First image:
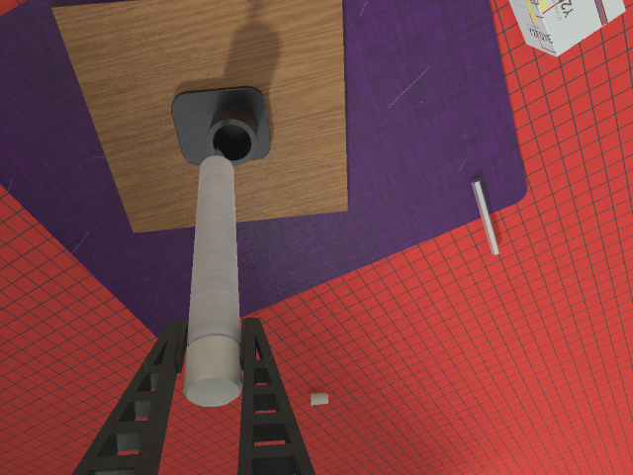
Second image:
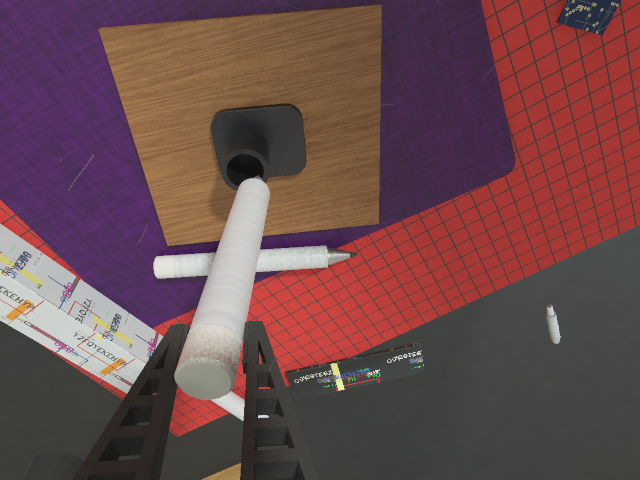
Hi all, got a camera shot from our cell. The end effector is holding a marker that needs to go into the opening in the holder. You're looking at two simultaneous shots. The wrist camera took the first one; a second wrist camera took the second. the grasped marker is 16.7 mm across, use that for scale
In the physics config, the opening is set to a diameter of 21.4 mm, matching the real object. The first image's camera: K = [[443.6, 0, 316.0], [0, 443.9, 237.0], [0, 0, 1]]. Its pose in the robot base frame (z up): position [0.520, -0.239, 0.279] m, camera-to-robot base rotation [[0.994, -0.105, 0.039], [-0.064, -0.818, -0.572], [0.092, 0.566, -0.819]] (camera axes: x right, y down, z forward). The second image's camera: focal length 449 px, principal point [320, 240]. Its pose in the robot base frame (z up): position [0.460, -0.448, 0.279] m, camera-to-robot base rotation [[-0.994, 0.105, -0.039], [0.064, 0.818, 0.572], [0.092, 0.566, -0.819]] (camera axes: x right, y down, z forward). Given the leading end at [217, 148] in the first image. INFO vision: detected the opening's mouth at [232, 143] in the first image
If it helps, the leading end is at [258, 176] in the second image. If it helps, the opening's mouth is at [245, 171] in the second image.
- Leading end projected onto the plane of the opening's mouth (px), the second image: [258, 170]
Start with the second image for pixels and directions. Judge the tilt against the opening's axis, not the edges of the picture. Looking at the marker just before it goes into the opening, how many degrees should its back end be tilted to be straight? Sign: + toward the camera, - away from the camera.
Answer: -4°
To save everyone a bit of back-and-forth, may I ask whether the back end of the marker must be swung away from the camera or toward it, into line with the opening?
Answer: Away
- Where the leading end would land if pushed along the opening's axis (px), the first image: [218, 143]
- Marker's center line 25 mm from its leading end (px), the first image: [216, 172]
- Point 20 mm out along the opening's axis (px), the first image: [229, 158]
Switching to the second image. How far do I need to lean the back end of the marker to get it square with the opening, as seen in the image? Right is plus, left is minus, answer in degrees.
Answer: 5°
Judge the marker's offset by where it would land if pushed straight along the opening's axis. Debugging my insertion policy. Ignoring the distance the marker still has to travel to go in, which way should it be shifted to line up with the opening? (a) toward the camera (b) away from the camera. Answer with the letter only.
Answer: b
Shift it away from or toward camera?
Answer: Away
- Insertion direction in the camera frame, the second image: [-0.09, -0.57, 0.82]
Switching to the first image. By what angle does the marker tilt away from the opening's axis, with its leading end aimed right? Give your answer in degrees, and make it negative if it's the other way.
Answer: -5
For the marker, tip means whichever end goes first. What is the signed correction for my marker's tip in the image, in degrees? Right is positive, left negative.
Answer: 5°
